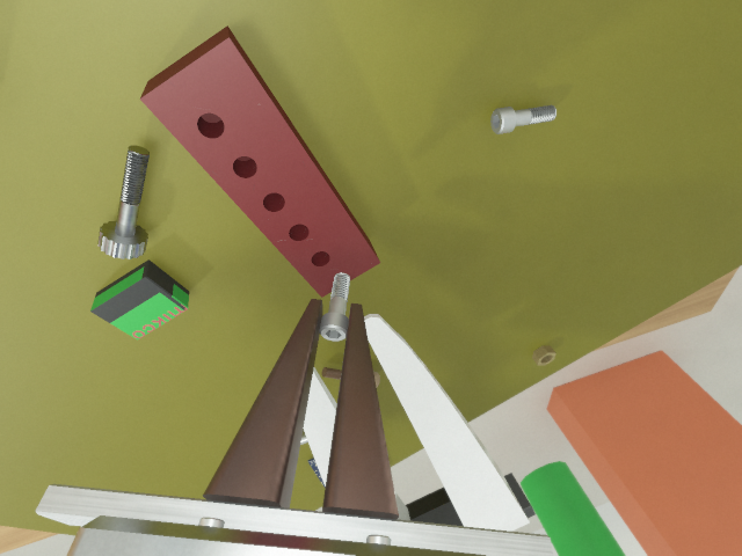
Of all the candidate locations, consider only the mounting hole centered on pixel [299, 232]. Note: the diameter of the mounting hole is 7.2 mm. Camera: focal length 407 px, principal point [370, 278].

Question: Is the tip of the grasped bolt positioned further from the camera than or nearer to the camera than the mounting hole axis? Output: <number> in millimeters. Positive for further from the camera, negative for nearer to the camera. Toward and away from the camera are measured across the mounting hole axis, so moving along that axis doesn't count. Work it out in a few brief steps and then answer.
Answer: Tip at [342, 277], mounting hole at [299, 232]
Gap along the axis ≈ 13.4 mm
Pushed straight in, it lands at [334, 255]
Its miss has a component of 32.6 px further from the camera
Scale that way ≈ 2.18 px/mm
Offset = 32.6 / 2.18 = 15.0 mm
=> +15.0

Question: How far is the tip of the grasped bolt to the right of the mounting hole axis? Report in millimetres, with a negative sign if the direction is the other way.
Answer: +9.9

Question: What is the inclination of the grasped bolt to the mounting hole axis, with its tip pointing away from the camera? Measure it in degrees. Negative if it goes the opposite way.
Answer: -7

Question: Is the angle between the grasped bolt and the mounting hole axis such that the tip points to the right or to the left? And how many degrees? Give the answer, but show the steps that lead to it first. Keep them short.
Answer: Tip at [342, 277]
20 mm back along its center line: [335, 323]
If it were straight, that would be at [356, 315]
The difference has a component of 22.6 px to the left
At about 3.05 px/mm, that's 22.6 / 3.05 = 7.4 mm
Its back end leans asin(7.4 / 20) = 22° that way, so its tip points to the right
=> Right, 22°

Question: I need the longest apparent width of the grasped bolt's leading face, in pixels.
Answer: 16 px

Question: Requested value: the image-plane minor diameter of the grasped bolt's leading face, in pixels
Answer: 10 px

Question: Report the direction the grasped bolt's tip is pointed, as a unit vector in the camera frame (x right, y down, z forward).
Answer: [0.08, -0.77, 0.64]

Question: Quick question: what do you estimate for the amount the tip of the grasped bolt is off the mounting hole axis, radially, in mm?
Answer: 17.9 mm
